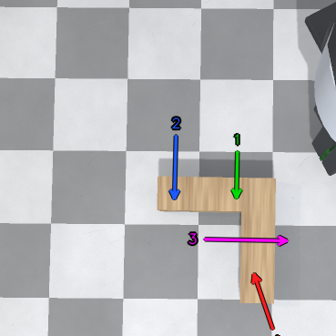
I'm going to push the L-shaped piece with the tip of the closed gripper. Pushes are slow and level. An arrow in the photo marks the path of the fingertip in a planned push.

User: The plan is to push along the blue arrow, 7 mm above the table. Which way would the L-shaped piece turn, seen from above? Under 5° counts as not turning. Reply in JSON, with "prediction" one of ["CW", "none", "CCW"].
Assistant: {"prediction": "CCW"}

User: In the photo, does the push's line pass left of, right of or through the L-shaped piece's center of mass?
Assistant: Left of it

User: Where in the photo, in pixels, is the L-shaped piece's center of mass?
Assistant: [234, 221]
